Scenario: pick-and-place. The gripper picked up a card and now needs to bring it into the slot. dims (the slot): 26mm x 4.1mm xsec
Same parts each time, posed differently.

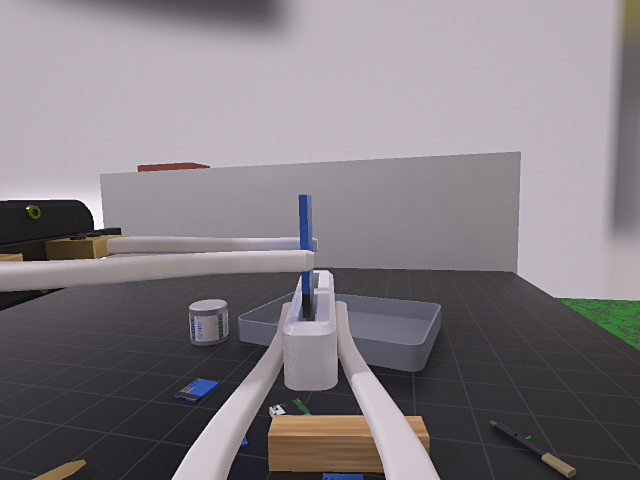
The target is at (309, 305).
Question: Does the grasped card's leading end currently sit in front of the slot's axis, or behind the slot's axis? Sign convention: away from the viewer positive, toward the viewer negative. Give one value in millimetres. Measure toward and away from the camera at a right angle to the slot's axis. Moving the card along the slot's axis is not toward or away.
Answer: 0.0

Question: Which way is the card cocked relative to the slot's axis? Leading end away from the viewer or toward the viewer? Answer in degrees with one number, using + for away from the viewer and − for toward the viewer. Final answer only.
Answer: 0

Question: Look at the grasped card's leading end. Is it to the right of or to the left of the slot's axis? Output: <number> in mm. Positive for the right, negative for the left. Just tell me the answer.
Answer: 0.0
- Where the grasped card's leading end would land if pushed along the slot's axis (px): (309, 305)

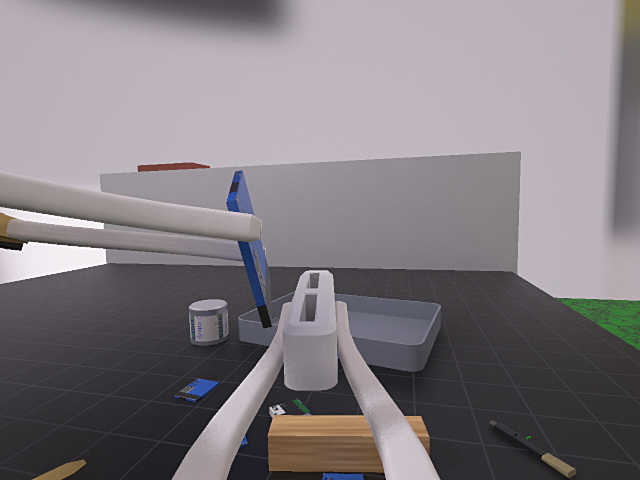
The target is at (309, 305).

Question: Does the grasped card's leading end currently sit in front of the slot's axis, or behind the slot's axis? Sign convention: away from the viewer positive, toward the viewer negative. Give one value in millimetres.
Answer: -9.1

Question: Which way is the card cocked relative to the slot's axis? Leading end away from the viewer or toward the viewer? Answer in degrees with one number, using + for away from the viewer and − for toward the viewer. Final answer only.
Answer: 18

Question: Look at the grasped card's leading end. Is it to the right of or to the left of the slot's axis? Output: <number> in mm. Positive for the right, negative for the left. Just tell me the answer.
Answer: -11.5
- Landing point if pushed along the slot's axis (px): (268, 318)

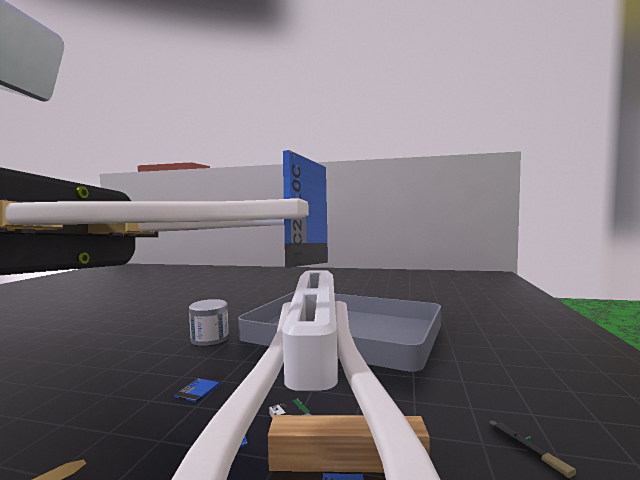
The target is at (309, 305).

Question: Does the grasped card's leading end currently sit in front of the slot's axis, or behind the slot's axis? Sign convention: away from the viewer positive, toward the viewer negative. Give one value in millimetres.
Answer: 4.1

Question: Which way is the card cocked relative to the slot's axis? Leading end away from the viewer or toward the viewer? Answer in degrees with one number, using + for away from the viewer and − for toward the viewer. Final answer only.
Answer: -8

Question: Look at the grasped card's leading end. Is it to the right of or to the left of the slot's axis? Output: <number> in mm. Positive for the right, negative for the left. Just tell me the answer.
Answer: 0.2
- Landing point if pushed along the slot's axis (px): (309, 301)

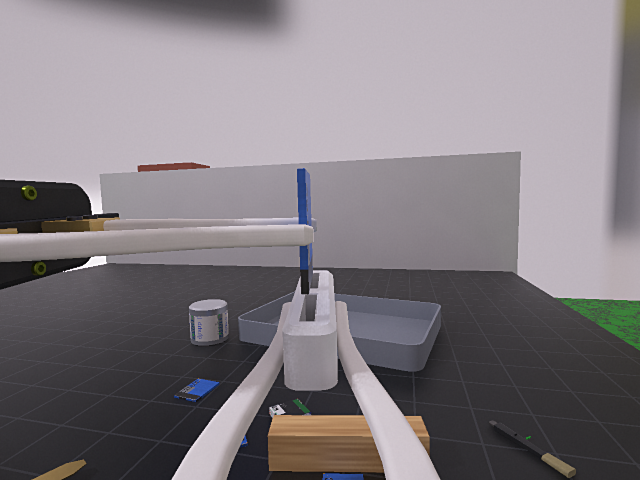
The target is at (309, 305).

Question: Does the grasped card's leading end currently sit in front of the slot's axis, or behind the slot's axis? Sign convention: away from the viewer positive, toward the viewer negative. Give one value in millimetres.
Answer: -0.3

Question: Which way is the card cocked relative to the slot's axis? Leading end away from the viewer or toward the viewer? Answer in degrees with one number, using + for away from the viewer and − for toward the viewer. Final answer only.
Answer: 0

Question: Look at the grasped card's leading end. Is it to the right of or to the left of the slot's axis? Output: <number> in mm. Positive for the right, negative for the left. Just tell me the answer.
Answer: -0.2
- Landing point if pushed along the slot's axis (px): (308, 305)

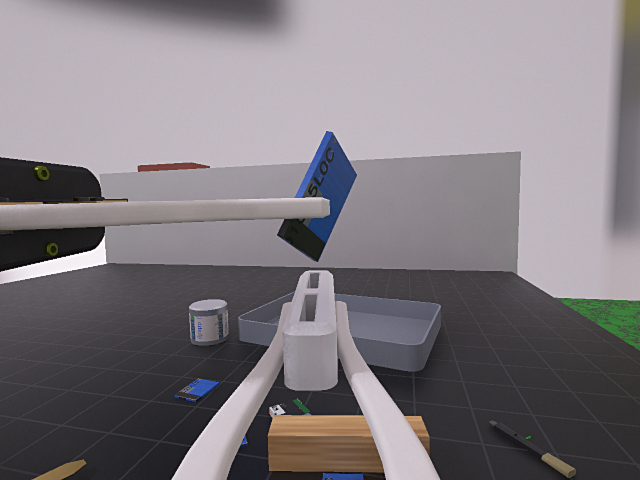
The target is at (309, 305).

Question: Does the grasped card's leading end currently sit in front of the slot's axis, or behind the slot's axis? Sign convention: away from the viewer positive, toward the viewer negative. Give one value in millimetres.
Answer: -0.4

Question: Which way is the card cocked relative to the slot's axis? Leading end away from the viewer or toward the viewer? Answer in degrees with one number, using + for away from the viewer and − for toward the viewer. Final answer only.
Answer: -16

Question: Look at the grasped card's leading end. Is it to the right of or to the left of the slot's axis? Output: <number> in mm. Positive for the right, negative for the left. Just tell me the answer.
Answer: -2.4
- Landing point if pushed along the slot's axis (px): (301, 306)

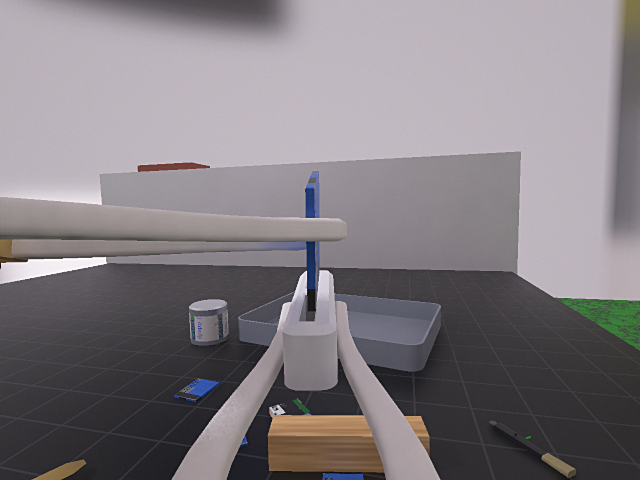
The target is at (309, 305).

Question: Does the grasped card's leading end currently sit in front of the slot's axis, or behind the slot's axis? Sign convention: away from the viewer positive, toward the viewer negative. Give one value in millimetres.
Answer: -2.2

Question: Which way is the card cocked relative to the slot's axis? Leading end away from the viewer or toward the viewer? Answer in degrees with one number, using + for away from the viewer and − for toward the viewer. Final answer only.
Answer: 13

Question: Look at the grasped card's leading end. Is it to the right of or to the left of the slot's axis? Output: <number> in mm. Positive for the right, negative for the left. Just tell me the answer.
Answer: 1.6
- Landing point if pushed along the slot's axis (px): (314, 307)

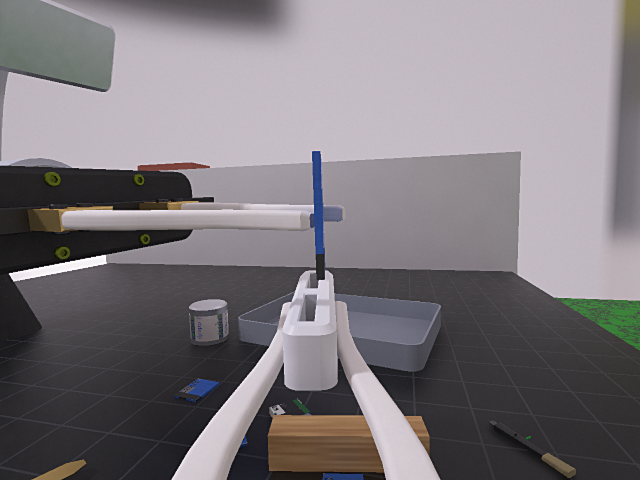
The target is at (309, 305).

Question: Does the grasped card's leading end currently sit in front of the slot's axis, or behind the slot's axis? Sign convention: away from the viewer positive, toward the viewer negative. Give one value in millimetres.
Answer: -2.3

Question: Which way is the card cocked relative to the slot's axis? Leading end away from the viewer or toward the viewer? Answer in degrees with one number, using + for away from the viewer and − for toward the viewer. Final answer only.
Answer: -3

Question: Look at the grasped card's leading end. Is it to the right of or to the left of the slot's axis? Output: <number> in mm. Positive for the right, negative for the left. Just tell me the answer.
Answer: 3.8
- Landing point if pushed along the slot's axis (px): (322, 307)

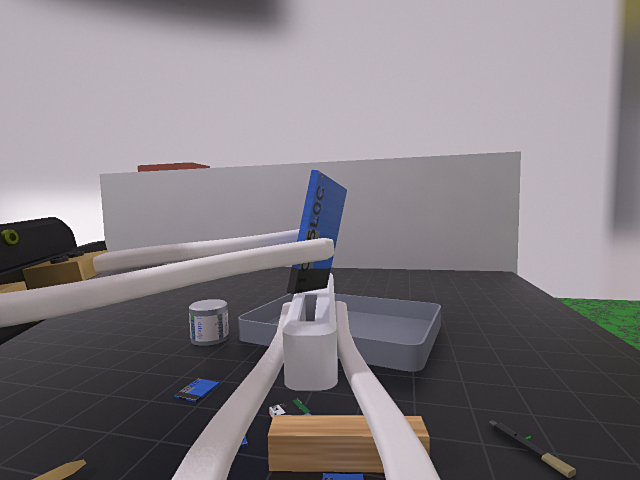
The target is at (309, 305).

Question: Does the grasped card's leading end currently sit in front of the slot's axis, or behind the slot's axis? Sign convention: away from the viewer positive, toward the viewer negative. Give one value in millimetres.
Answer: -2.6

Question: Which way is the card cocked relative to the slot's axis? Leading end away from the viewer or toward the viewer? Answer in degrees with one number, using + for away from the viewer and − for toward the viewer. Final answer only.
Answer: -6

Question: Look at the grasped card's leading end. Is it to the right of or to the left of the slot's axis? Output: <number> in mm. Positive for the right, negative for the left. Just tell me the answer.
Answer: 0.1
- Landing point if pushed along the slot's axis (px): (309, 308)
